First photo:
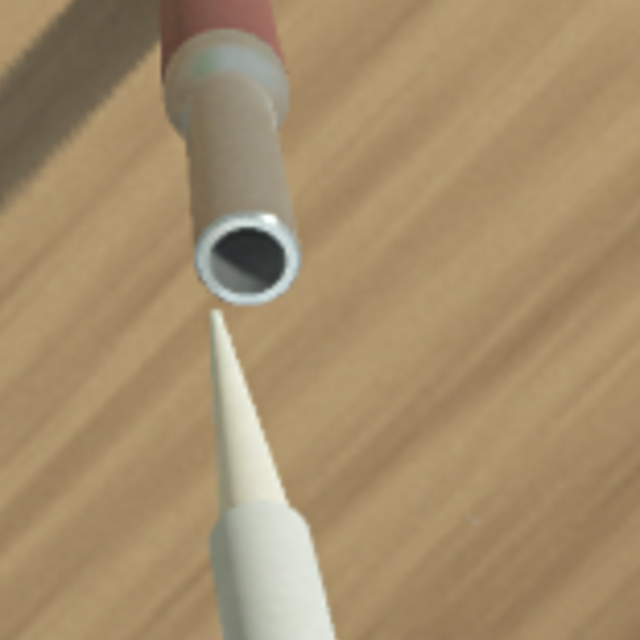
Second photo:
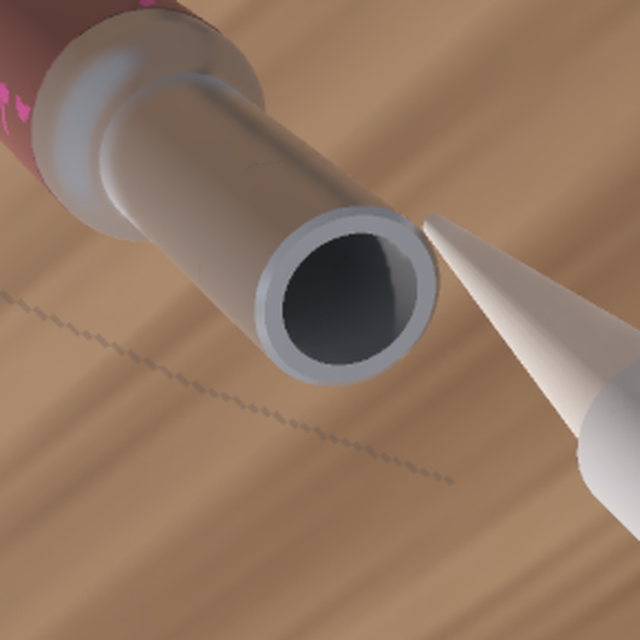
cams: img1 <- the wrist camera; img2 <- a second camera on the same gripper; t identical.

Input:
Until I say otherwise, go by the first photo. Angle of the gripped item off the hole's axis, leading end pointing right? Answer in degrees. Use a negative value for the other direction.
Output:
-4

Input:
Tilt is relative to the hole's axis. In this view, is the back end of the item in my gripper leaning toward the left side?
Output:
No

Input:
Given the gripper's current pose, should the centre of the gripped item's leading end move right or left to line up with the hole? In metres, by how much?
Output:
Right, 0.0036 m

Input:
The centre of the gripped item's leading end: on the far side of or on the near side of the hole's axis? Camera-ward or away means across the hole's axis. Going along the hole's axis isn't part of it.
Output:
Far side

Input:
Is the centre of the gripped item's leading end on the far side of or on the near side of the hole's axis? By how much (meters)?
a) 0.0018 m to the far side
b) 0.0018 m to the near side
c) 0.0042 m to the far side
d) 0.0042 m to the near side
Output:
c
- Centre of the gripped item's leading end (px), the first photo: [214, 315]
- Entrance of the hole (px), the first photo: [247, 261]
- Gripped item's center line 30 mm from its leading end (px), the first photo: [260, 547]
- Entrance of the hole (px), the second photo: [350, 299]
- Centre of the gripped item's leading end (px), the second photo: [434, 225]
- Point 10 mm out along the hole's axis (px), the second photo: [423, 363]
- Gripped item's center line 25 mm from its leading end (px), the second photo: [626, 396]
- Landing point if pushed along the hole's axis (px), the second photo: [419, 214]
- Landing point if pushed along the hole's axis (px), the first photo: [213, 303]

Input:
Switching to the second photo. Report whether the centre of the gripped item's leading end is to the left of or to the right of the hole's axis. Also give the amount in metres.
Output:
Right, 0.0031 m
